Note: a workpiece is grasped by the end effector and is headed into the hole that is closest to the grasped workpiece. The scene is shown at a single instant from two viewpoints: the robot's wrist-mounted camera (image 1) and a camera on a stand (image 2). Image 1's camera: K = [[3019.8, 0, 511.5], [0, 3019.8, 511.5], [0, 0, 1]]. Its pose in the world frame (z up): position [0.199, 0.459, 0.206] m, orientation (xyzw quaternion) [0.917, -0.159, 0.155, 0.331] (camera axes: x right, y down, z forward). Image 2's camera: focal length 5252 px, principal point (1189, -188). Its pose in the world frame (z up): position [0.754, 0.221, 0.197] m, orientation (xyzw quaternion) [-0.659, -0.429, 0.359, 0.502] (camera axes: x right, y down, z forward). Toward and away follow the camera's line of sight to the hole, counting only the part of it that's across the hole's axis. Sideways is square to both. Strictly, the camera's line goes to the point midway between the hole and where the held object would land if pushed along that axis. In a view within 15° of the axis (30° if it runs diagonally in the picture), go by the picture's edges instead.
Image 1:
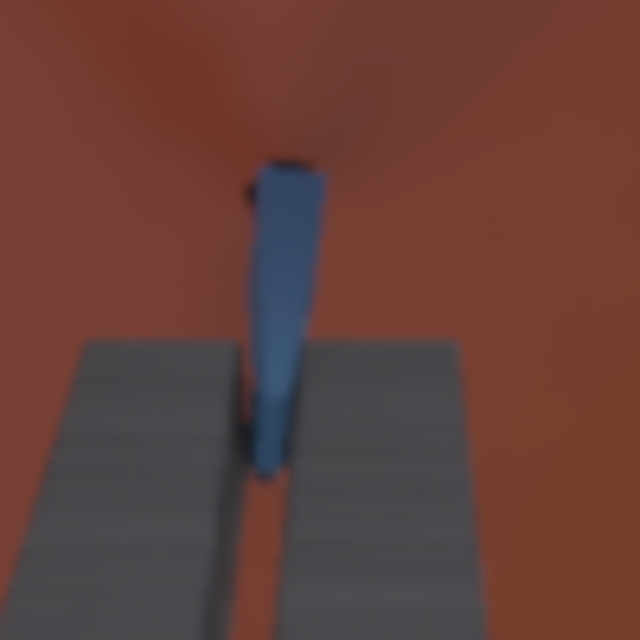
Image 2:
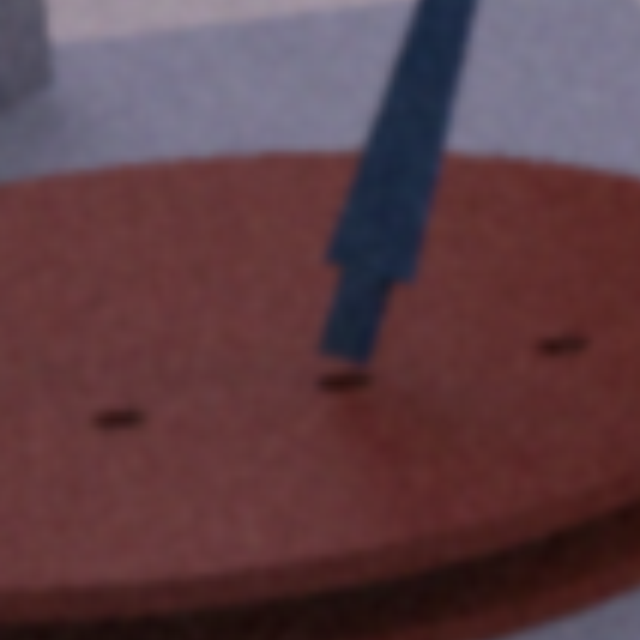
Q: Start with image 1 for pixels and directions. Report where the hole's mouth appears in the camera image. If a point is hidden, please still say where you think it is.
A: (282, 194)
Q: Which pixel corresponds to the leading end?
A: (289, 208)
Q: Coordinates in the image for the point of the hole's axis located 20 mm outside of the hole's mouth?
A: (374, 325)
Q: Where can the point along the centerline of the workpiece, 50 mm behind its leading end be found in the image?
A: (277, 355)
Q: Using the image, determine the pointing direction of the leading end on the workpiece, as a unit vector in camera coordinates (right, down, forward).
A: [-0.06, -0.28, 0.96]
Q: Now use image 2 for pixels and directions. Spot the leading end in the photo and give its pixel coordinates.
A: (342, 360)
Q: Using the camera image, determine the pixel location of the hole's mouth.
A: (343, 381)
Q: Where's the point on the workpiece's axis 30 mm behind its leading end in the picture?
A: (423, 85)
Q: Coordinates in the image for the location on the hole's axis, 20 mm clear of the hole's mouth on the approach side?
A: (328, 200)
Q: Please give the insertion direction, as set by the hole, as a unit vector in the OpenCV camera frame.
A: [0.04, 0.97, 0.24]
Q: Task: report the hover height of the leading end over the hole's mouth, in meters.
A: 0.0023 m
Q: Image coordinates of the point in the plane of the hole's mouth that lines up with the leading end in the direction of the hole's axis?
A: (344, 380)
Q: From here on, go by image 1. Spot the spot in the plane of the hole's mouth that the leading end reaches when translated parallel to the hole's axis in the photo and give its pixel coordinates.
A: (279, 194)
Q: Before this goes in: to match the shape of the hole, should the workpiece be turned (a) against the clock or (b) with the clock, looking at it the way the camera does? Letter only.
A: a
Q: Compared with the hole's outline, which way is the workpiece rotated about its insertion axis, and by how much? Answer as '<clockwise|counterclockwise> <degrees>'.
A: clockwise 24
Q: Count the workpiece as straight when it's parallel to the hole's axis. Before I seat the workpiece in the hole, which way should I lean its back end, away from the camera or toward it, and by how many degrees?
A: Away from the camera, by 28 degrees.
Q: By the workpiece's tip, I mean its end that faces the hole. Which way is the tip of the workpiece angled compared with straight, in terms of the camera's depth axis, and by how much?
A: Away from the camera, 28°
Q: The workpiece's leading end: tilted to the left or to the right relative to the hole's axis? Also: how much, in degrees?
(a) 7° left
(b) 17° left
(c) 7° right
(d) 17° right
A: c
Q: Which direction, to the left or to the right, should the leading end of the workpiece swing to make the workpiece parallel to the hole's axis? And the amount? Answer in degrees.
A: Left, 7°
